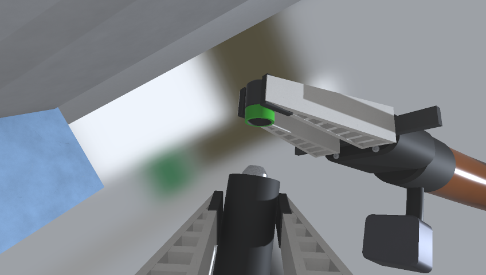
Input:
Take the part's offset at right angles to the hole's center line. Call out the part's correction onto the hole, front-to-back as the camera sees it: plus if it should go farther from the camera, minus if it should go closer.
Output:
+2.9 mm

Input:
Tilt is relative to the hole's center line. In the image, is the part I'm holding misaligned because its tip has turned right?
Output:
Yes

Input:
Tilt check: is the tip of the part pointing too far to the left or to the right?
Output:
right

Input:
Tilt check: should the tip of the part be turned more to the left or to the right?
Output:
left

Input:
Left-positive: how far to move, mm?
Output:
-1.1 mm
